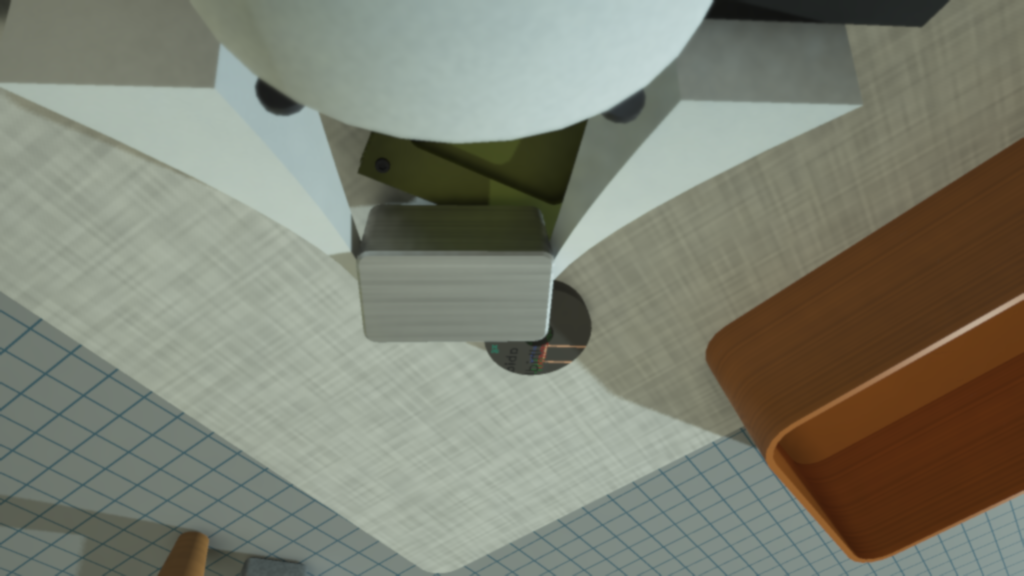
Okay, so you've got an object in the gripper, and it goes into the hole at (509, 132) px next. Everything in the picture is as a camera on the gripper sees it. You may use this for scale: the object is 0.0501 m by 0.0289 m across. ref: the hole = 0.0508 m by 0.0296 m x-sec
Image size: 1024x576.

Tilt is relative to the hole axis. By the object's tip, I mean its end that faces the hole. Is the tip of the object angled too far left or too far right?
Too far right

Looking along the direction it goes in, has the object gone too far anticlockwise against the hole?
Yes

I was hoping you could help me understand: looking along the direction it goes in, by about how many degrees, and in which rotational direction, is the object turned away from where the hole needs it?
24.6° counterclockwise

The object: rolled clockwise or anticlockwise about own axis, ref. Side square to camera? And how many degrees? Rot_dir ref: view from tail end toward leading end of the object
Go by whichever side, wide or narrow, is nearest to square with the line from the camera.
0.0°

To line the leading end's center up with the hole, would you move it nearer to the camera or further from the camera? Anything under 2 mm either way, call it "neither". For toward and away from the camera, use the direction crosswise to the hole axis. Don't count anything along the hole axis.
nearer

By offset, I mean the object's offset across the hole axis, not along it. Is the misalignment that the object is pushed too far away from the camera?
Yes
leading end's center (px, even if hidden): [456, 247]
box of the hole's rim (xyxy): [404, 40, 611, 208]
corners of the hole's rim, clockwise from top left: [447, 40], [611, 122], [560, 208], [404, 142]
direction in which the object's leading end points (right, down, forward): [-0.08, -0.55, 0.83]
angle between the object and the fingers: 50.1°
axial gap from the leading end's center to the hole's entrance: 6 mm
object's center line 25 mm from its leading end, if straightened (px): [461, 294]
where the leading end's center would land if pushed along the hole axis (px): [455, 237]
